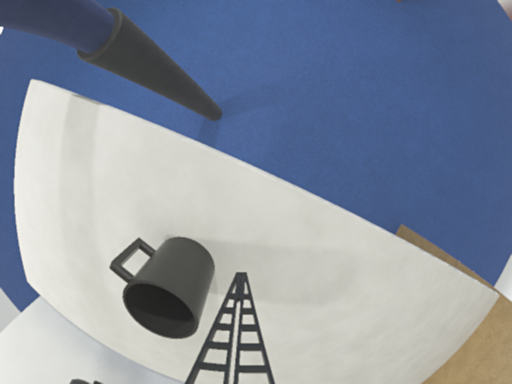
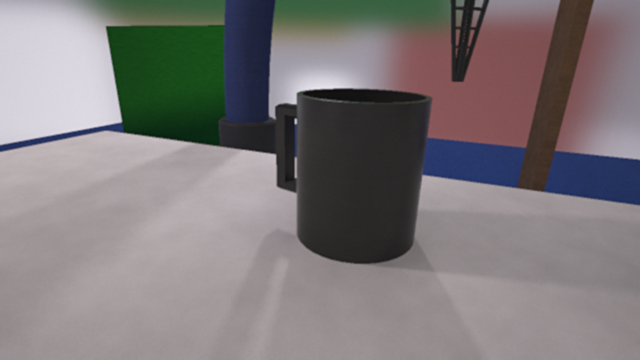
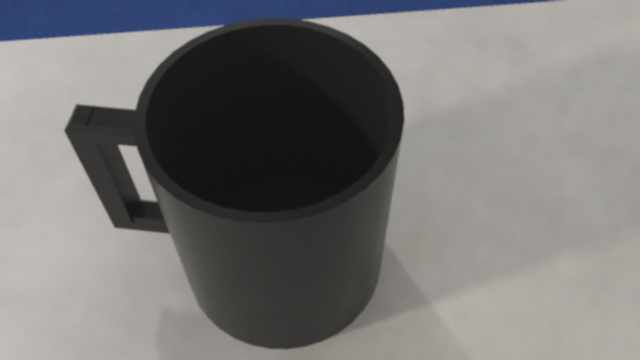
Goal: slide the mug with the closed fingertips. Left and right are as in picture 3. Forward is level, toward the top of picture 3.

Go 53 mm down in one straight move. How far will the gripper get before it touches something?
All the way
